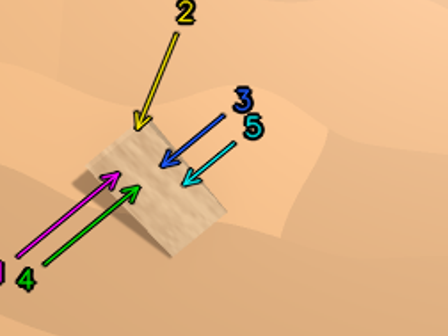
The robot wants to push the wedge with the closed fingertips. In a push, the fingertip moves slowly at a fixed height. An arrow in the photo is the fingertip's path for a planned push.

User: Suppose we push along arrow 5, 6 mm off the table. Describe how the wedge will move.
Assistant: It slides, and turns clockwise by about 30° (seen from above).
